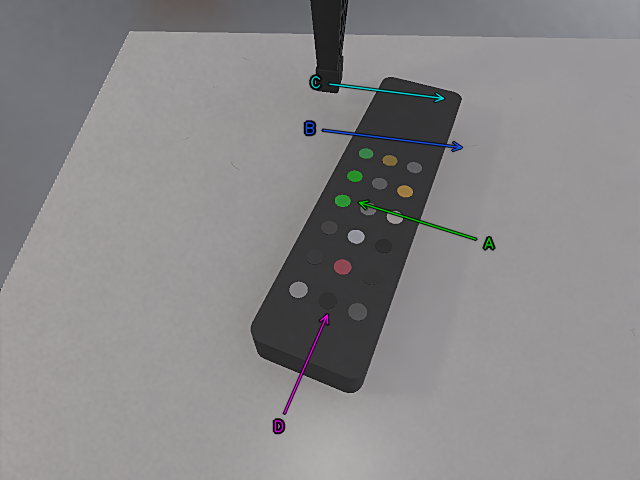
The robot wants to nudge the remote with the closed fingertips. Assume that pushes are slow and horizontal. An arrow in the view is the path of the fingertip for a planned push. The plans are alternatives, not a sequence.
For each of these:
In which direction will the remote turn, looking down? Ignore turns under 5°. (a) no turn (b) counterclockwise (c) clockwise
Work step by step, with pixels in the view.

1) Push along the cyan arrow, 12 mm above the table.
Center of mass: (374, 202)
Path: (329, 84) to (443, 98)
Looking along the push, its line passes 81 mm left of the center of mass.
Pushing on the left turns it clockwise.
Answer: c

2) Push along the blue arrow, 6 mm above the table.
Center of mass: (374, 202)
Path: (323, 130) to (461, 147)
Looking along the push, its line passes 49 mm left of the center of mass.
Pushing on the left turns it clockwise.
Answer: c
